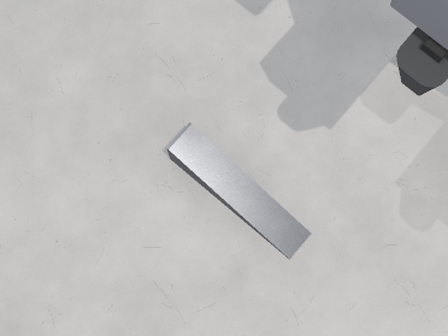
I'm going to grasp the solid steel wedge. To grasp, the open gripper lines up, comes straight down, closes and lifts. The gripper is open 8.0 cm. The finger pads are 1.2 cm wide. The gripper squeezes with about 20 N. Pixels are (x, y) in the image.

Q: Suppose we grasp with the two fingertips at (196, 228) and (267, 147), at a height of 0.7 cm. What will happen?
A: It's held firmly, and lifts cleanly.
